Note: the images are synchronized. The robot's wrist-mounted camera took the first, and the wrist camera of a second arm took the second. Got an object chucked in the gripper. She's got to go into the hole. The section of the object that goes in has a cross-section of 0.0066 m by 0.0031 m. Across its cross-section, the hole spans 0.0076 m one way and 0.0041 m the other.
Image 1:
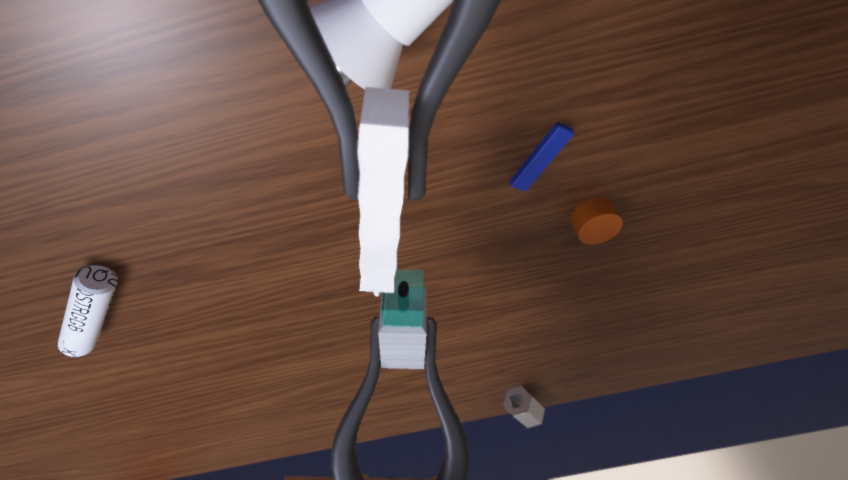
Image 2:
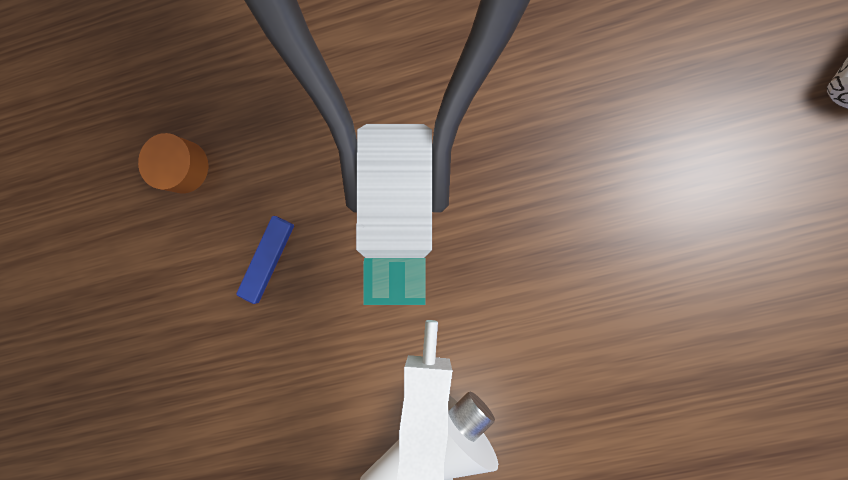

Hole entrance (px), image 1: [403, 289]
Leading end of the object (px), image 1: [377, 288]
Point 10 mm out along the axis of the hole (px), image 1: [403, 272]
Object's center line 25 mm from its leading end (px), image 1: [379, 243]
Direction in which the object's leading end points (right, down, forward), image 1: [-0.11, 0.63, 0.77]
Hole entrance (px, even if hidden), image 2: [396, 301]
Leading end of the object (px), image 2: [431, 321]
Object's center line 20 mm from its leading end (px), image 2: [425, 403]
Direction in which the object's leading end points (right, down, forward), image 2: [0.08, -0.99, 0.09]
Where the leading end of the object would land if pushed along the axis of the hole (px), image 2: [431, 302]
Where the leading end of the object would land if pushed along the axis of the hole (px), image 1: [378, 296]

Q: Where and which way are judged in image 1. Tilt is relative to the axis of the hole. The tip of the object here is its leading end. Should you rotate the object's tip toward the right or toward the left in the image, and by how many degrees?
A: Toward the right, 4°

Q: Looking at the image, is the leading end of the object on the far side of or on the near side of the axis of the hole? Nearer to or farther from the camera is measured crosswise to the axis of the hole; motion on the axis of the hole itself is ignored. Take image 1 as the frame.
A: Near side

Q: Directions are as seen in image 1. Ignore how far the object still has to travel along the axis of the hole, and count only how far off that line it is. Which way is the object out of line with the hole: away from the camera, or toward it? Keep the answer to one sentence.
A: It is out of line toward the camera.

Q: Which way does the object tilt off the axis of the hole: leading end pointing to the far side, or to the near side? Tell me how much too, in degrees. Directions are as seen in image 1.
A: 3° to the far side
